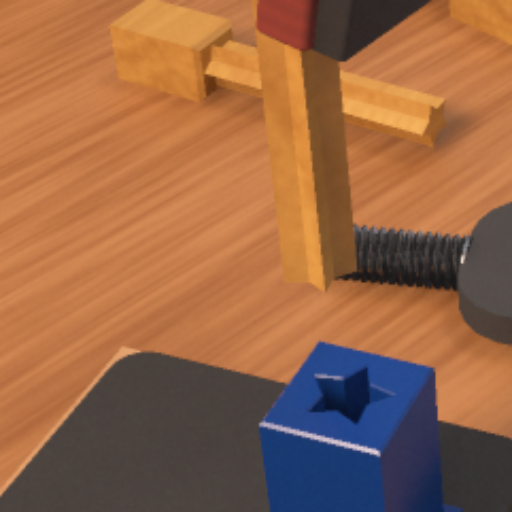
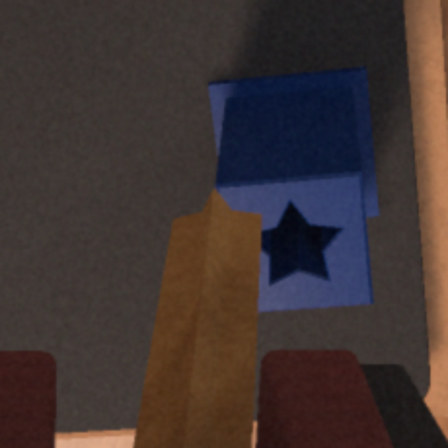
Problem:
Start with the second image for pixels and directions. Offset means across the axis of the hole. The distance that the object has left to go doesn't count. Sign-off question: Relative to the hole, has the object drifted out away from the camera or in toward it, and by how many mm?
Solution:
In toward the camera, 7.6 mm
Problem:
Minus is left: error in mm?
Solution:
-8.4 mm
